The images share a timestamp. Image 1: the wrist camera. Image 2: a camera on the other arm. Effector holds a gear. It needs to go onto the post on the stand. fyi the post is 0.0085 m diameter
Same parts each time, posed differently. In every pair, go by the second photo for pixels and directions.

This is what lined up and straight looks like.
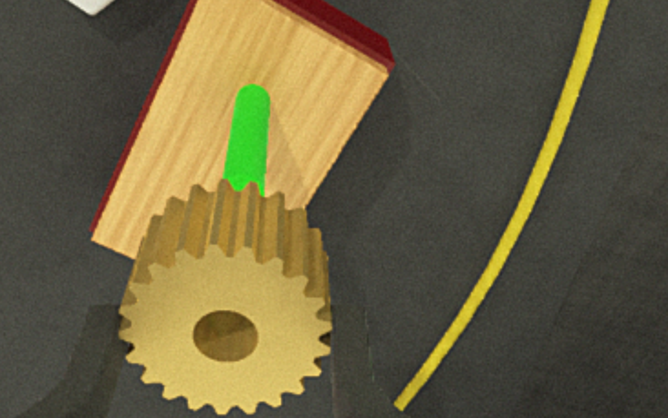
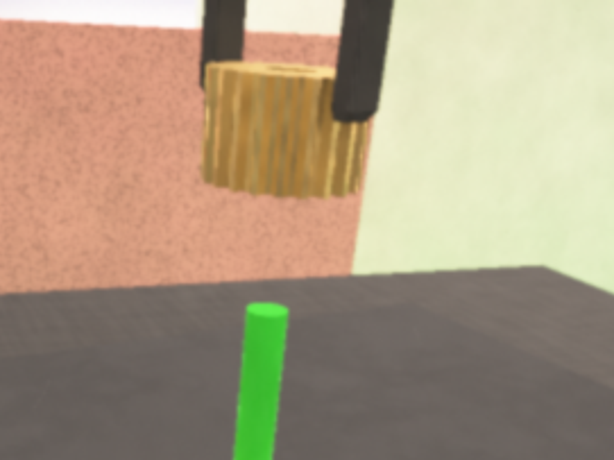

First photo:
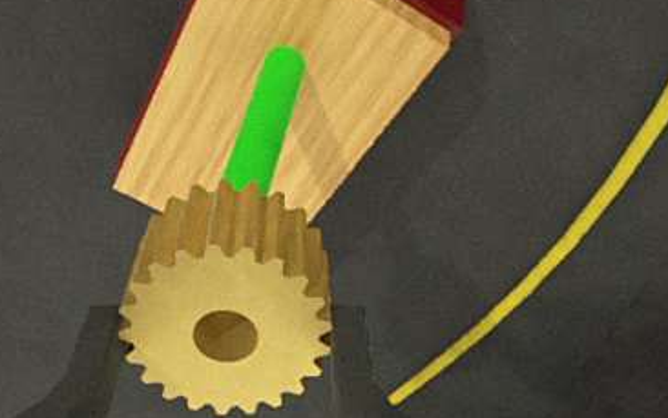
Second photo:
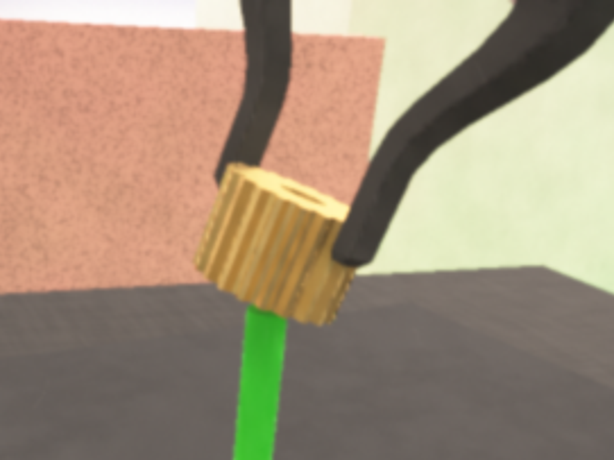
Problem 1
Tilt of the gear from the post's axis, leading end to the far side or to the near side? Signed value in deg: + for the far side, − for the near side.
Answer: -3
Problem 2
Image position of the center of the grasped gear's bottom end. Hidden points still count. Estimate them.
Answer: (263,290)
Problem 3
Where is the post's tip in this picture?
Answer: (267,309)
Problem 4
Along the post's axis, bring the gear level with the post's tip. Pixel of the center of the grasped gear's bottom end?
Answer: (261,313)
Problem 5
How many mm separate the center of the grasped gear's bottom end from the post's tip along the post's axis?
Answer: 4.8 mm

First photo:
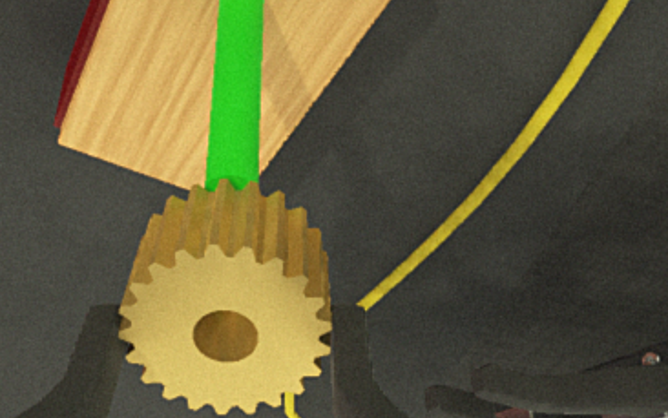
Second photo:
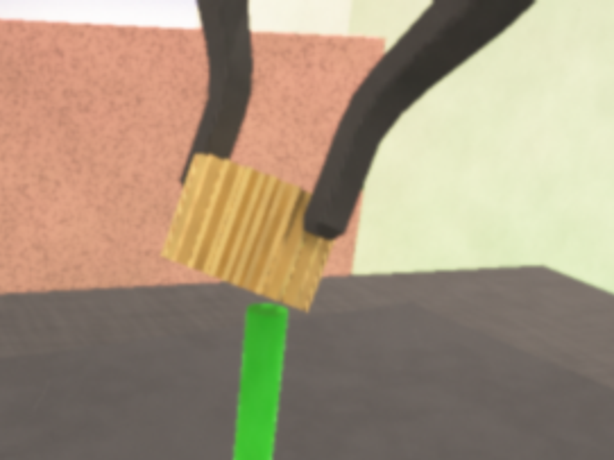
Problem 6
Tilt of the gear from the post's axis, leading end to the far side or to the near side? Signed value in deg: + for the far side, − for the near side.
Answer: -15
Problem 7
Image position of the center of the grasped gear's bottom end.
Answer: (234,283)
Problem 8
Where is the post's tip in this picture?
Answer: (267,309)
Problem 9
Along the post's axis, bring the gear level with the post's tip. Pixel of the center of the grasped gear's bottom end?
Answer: (231,316)
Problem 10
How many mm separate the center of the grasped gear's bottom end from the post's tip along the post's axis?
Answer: 6.6 mm

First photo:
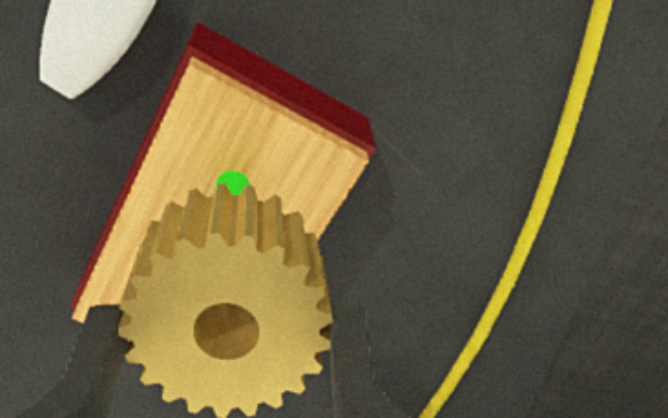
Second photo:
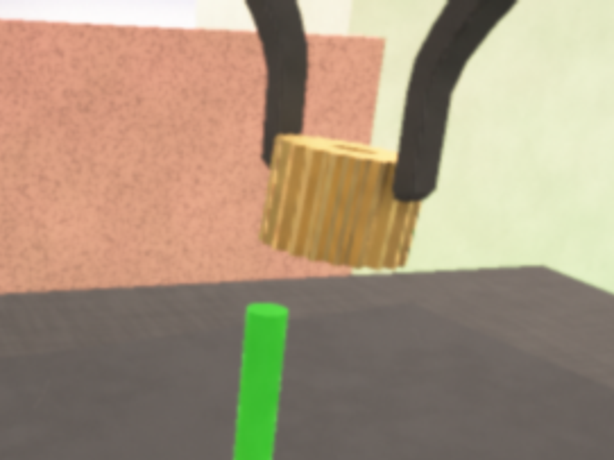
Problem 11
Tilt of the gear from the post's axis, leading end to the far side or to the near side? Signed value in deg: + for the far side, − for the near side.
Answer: -3
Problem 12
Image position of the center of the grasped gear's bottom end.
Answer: (332,250)
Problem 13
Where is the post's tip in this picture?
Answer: (267,309)
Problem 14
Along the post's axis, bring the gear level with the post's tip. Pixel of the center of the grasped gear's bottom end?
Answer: (324,305)
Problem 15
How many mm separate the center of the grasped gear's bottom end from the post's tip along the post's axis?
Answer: 11.5 mm
